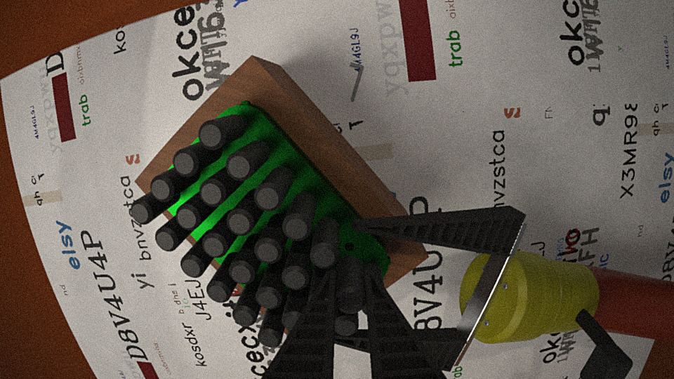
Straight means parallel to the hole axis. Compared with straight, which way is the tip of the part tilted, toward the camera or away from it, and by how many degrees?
Away from the camera, 4°
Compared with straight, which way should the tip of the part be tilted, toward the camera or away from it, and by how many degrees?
Toward the camera, 4°
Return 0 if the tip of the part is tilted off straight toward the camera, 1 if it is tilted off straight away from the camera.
1
